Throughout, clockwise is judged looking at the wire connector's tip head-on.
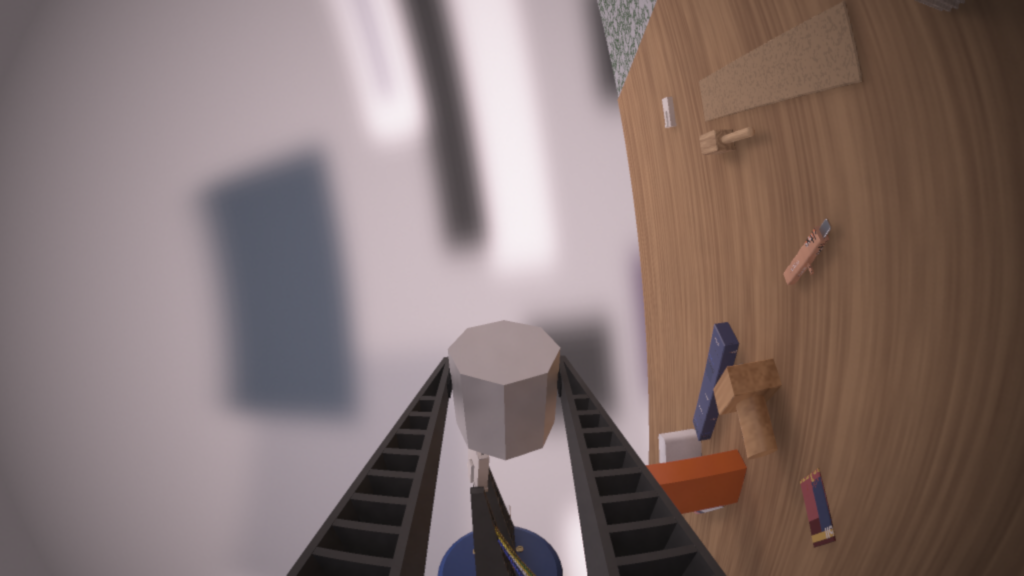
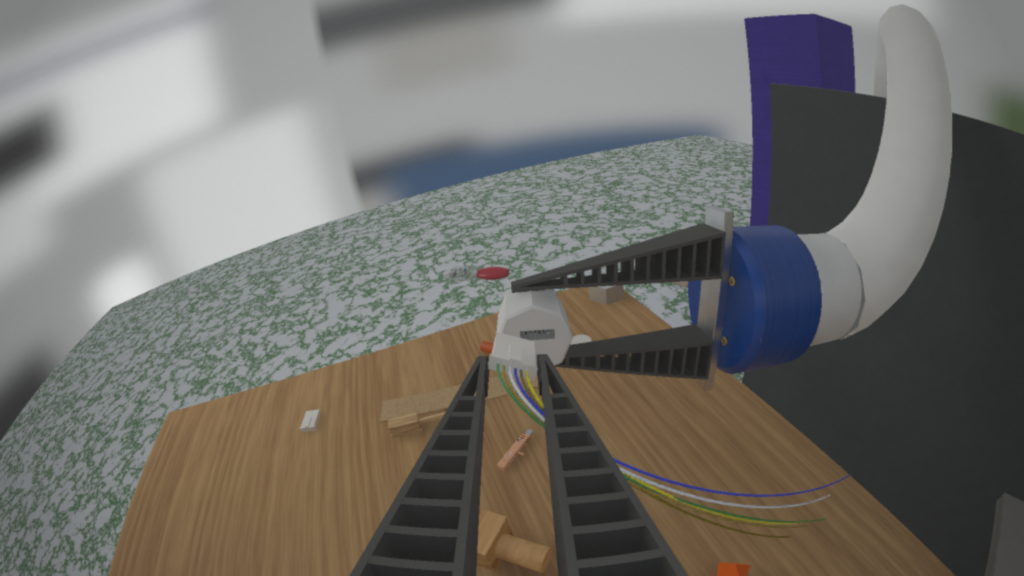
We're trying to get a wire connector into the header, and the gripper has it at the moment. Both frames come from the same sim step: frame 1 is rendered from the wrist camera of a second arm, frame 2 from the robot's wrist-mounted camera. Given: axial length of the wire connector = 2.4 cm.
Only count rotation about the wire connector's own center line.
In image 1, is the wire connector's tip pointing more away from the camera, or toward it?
Toward
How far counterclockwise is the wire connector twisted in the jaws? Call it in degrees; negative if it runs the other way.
17
